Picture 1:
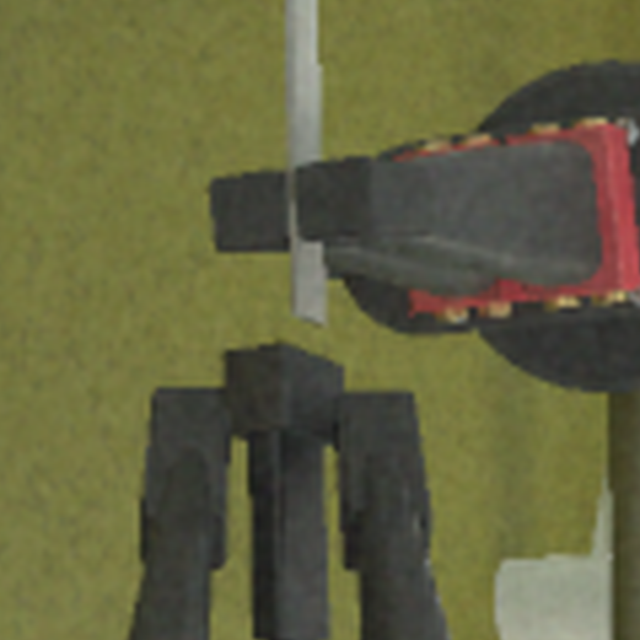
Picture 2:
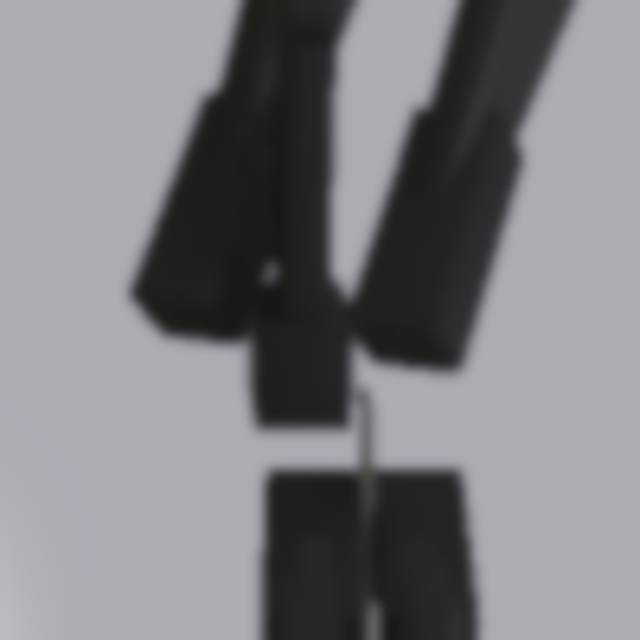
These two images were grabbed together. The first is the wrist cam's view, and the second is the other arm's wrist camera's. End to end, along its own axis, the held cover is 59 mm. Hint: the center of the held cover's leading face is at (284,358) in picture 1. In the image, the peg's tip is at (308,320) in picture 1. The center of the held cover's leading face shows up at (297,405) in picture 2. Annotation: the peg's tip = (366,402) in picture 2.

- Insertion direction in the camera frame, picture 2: [0.00, 0.94, 0.35]
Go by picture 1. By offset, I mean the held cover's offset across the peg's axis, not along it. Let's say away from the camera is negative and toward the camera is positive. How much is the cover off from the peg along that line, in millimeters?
-9.4 mm
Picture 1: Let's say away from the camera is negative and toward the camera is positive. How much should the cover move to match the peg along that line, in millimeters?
+9.4 mm
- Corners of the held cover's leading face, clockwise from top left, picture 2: (245,379), (336,379), (353,433), (253,434)
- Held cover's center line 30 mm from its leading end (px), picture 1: (291,614)
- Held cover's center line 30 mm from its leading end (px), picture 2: (305,69)
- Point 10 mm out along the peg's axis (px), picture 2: (367,301)
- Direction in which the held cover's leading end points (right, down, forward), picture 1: [-0.02, -0.97, 0.25]
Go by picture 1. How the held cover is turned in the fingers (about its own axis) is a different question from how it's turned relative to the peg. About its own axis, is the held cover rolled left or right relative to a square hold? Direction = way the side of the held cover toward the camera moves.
Left
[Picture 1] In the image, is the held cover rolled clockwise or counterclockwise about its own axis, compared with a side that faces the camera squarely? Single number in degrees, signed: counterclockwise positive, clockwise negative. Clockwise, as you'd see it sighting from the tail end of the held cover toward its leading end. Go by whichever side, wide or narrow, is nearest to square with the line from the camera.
29
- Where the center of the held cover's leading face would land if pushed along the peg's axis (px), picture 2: (297,432)
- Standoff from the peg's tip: 2.6 mm
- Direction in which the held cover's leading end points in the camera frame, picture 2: [-0.03, 0.95, 0.31]
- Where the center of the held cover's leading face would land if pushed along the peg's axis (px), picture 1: (283,336)
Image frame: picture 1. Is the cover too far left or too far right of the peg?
left
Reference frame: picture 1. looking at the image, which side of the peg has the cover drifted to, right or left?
left
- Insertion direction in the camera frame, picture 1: [-0.02, -0.98, 0.19]
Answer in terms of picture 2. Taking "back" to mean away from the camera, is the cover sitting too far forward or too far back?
too far forward
